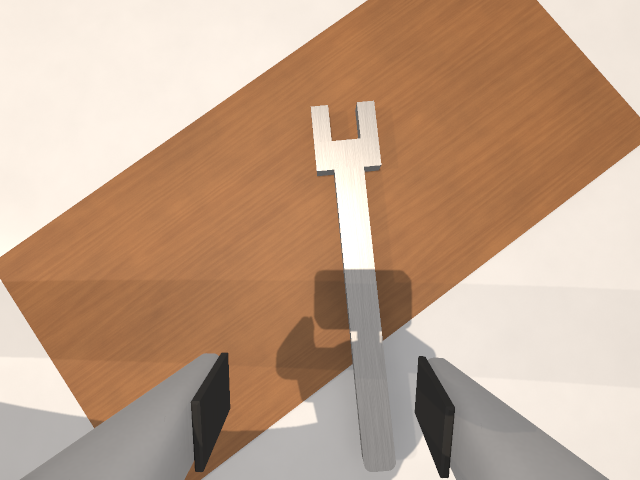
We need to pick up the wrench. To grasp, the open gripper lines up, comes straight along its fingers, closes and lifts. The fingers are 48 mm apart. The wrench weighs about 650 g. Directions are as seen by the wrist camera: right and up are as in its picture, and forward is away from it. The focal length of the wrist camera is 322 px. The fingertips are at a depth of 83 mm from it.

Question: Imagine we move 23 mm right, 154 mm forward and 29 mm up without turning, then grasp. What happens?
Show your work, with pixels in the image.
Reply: Open fingertips: [319, 249] and [384, 250]
Their height above the table: 7 mm
Way in: clear.
The fingers overlap it by 8 mm from their tips.
Width at the pads: 23 mm
Once gripped, the pads press on it about 5° from head-on.
Weight: about 650 g
Center of mass: [357, 260]
The pads can hold that.
Answer: It's held firmly, and lifts cleanly.
